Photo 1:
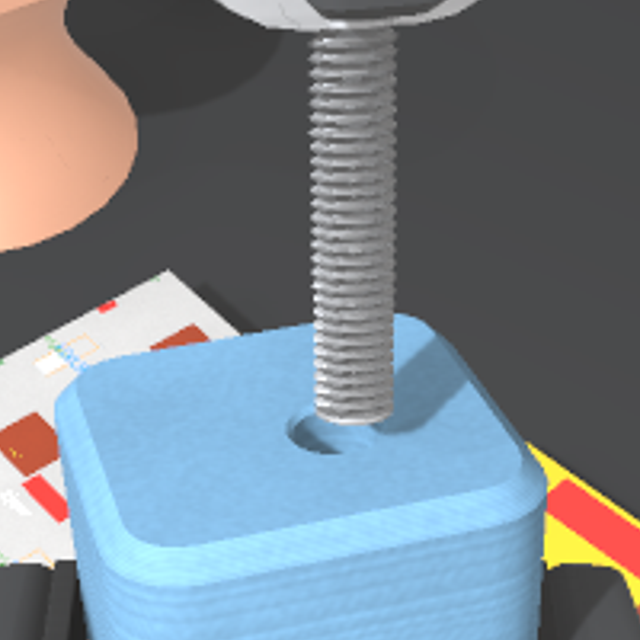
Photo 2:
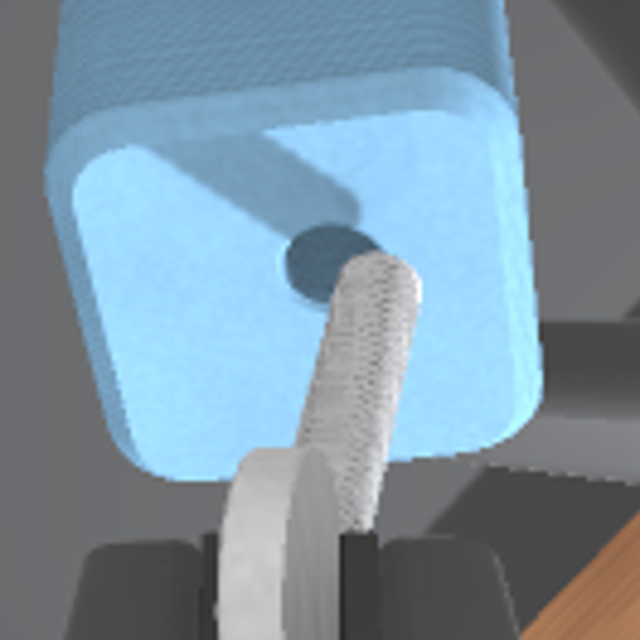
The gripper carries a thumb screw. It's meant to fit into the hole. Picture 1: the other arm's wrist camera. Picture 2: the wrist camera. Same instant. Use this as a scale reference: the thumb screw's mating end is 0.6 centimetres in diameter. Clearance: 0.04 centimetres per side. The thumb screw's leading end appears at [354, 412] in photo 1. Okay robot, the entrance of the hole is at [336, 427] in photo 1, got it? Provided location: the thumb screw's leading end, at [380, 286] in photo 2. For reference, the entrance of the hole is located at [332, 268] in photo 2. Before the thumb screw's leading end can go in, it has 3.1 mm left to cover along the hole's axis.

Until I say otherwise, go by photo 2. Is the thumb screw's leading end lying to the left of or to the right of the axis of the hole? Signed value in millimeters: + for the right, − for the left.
+3.2

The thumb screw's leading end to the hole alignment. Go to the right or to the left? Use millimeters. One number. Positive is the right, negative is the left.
-3.2

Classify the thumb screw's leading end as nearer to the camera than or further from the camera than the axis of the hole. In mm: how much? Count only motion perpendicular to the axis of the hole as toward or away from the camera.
nearer, 0.7 mm

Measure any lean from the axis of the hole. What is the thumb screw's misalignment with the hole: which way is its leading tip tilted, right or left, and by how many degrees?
Right, 10 degrees

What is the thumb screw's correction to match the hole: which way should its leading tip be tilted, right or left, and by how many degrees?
Left, 10 degrees

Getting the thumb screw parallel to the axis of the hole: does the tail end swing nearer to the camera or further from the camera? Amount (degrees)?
further, 3°
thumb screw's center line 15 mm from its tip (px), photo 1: [353, 208]
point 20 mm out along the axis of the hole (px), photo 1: [329, 177]
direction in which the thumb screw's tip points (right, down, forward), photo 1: [0.02, 0.88, 0.48]
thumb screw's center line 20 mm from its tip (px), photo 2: [334, 473]
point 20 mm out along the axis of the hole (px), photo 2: [338, 464]
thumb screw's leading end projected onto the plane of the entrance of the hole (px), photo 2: [378, 258]
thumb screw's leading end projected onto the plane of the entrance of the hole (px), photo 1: [354, 447]

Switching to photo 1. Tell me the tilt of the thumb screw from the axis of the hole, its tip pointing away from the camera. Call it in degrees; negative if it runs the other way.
-10

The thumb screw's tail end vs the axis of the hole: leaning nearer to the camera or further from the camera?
further
